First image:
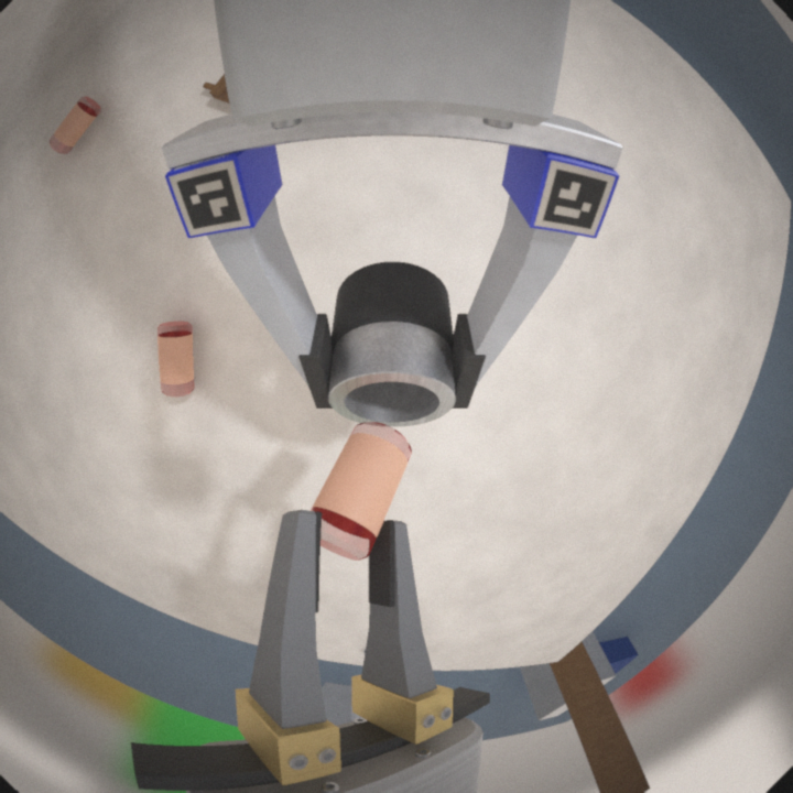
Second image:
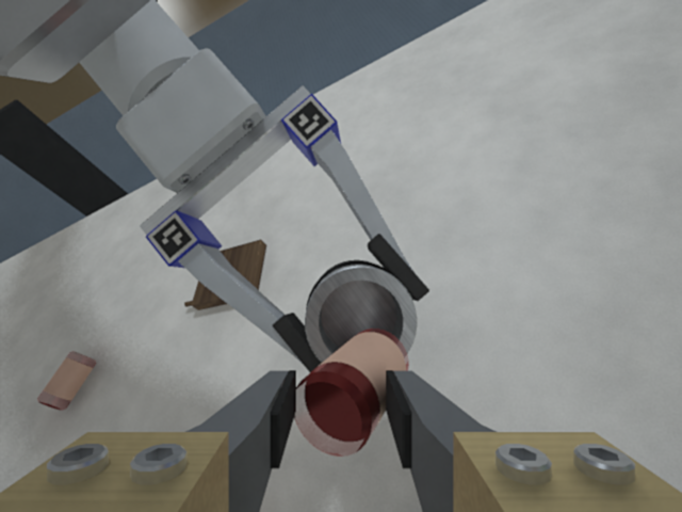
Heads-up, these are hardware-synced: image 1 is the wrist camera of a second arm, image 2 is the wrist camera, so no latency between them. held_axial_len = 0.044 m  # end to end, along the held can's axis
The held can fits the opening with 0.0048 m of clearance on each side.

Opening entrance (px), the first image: (391, 404)
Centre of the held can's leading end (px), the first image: (384, 437)
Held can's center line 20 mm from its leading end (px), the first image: (362, 484)
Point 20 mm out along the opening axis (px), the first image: (391, 461)
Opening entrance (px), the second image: (361, 322)
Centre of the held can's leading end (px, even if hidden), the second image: (379, 357)
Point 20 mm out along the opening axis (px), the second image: (364, 333)
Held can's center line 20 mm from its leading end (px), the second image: (360, 379)
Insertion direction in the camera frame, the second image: [0.00, -0.01, 1.00]
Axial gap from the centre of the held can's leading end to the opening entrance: 0.008 m
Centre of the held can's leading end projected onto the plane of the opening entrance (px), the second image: (377, 352)
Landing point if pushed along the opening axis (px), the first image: (384, 418)
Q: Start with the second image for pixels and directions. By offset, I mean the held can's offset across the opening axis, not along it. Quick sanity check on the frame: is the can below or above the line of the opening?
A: Below
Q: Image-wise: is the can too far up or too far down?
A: Too far down
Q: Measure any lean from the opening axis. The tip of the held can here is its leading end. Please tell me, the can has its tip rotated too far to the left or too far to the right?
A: Too far to the right.
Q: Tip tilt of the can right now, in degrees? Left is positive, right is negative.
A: -23°
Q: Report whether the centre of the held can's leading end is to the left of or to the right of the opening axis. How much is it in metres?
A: 0.006 m right
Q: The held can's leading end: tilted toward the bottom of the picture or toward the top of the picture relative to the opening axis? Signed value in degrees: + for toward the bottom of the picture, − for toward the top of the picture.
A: -5
